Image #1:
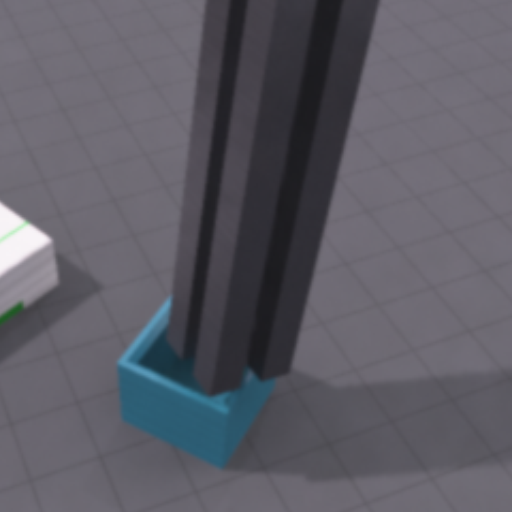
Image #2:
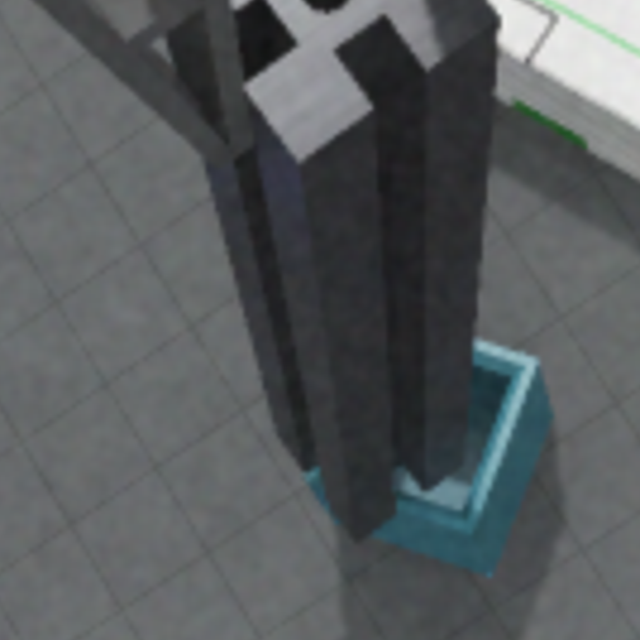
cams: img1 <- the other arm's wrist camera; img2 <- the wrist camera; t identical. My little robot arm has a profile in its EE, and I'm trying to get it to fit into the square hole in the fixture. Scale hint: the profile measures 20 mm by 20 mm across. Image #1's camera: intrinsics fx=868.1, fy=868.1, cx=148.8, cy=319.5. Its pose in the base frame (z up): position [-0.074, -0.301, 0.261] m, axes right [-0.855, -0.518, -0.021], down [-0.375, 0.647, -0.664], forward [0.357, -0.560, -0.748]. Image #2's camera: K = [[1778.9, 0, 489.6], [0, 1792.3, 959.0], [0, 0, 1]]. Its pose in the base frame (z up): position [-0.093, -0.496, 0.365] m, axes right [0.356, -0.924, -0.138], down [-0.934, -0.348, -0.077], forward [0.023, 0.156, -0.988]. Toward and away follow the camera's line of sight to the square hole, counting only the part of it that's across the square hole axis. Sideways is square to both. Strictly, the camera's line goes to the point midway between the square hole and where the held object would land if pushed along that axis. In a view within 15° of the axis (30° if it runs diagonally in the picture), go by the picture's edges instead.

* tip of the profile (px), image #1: (227, 356)
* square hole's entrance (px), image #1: (201, 345)
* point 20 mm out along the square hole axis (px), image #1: (203, 285)
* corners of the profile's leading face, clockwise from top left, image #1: (166, 339), (242, 319), (289, 373), (210, 397)
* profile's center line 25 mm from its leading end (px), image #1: (243, 264)
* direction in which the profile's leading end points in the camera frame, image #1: [-0.08, 0.77, 0.63]
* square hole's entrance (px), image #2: (419, 418)
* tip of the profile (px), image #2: (370, 450)
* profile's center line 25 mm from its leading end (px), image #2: (365, 395)
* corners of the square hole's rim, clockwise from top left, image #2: (379, 329), (511, 372), (460, 508), (327, 463)
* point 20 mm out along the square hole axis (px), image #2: (394, 364)
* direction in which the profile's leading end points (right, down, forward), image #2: [-0.04, 0.01, 1.00]
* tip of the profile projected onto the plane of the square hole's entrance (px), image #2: (377, 462)
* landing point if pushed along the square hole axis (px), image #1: (226, 371)
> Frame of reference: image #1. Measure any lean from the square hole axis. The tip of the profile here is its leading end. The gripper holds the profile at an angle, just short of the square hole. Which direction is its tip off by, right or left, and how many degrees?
Left, 5 degrees
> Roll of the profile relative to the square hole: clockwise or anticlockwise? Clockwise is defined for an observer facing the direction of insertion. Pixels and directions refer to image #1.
clockwise
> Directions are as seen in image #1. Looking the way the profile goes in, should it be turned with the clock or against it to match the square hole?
Against it
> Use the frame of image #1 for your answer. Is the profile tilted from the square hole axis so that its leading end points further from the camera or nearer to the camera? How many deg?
nearer, 10°
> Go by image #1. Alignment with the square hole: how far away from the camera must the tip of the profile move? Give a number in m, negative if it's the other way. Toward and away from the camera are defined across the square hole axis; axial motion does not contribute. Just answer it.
0.0070
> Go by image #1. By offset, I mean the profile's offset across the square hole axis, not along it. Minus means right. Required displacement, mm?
6.0 mm
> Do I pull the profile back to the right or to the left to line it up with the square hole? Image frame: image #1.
left
